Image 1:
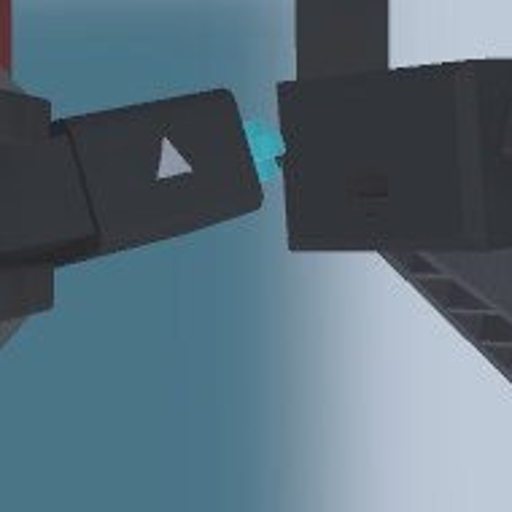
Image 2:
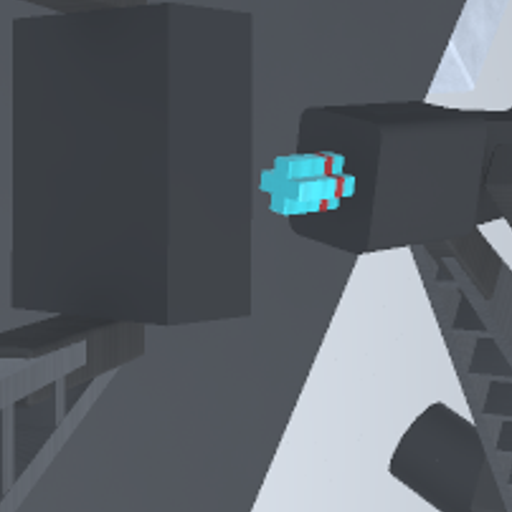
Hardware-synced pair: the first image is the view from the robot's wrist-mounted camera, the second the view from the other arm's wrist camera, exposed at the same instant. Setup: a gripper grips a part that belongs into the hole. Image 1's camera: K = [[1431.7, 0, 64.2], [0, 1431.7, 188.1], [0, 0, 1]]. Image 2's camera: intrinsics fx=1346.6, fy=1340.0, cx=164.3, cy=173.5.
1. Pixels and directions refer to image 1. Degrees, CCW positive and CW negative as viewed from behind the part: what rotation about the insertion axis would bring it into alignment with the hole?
-12°
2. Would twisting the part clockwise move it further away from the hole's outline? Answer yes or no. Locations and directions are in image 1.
No
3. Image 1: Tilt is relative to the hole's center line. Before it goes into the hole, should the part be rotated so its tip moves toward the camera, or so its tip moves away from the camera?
It should be rotated so its tip moves away from the camera.
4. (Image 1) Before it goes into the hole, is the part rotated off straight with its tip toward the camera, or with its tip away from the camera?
It's rotated with its tip toward the camera.
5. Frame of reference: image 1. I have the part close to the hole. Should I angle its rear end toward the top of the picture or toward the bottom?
Top
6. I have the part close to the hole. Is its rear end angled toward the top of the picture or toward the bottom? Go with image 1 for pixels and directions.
Bottom
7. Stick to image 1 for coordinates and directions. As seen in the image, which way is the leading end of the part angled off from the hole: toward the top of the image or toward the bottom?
top
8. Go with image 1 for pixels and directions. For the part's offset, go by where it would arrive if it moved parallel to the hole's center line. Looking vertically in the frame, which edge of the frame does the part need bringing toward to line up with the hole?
The bottom edge
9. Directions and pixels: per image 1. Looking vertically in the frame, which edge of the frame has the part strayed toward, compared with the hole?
The top edge
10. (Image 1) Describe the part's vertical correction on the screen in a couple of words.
Move it down
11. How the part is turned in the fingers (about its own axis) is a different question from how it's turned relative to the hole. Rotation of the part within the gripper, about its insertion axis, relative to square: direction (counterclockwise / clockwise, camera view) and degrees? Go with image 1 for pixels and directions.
counterclockwise, 12°
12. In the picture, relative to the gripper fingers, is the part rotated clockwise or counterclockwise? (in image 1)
It's rotated counterclockwise.
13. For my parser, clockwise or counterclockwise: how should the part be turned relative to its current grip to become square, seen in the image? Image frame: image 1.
clockwise
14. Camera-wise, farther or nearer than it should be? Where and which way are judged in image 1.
Nearer
